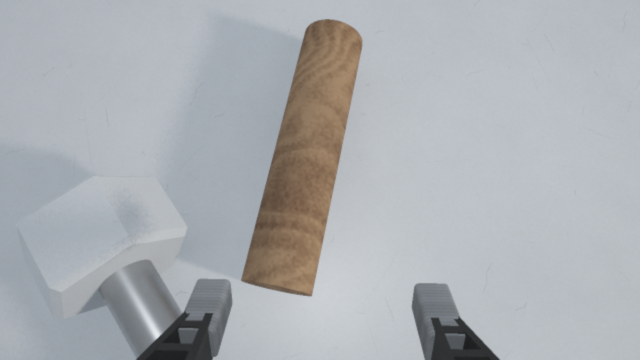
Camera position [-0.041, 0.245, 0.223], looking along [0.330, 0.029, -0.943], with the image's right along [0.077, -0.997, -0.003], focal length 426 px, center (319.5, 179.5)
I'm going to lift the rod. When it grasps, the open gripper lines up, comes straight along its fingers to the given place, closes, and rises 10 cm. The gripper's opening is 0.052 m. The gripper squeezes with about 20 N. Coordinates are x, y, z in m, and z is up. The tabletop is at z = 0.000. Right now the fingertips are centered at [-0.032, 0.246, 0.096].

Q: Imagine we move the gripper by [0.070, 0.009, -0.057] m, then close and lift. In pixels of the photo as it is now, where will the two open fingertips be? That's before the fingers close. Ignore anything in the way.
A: [258, 147] and [369, 149]

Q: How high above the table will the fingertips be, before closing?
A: 0.039 m

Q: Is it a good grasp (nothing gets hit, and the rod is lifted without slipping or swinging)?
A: No.

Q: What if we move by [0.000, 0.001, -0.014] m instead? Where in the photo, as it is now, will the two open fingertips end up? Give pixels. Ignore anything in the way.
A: [236, 295] and [399, 298]

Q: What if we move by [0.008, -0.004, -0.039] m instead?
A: [265, 280] and [401, 282]

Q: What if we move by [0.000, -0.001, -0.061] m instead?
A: [262, 304] and [385, 306]

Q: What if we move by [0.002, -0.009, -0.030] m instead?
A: [275, 295] and [421, 298]

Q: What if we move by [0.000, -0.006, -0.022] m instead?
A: [261, 299] and [416, 302]
